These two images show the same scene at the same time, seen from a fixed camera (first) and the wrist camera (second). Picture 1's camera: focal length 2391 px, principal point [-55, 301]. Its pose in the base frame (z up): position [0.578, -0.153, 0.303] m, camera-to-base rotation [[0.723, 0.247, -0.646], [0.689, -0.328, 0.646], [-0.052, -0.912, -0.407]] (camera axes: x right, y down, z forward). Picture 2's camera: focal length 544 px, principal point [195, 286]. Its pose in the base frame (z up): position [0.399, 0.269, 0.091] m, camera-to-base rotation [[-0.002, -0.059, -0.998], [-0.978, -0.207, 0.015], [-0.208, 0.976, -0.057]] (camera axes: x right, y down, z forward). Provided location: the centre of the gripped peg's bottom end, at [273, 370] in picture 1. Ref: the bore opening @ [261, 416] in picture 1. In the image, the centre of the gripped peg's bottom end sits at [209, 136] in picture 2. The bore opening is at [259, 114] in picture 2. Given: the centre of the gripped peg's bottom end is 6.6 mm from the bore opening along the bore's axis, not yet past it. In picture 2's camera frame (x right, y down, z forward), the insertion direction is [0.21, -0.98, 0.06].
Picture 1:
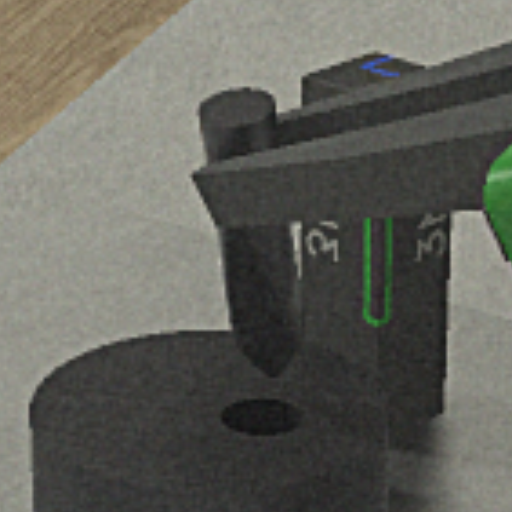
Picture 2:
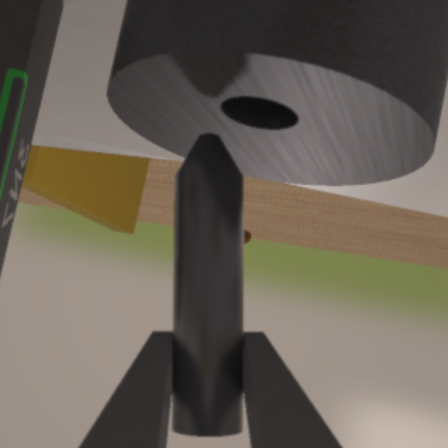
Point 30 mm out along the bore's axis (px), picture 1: [262, 303]
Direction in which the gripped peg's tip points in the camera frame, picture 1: [0.19, 0.83, 0.53]
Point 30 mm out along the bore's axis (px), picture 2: [234, 231]
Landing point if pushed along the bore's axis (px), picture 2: [214, 112]
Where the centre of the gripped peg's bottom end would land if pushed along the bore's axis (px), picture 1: [273, 394]
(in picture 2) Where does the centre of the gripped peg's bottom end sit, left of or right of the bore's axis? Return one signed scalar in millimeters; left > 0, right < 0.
11.3
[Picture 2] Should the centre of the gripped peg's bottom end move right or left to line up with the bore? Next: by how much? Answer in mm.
11.3 mm right
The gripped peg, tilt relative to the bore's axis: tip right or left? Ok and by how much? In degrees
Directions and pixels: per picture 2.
12° left
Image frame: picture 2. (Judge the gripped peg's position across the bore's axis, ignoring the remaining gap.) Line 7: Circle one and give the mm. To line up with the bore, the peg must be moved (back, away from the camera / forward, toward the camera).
Forward, toward the camera, 4.9 mm
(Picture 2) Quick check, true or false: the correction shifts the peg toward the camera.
True
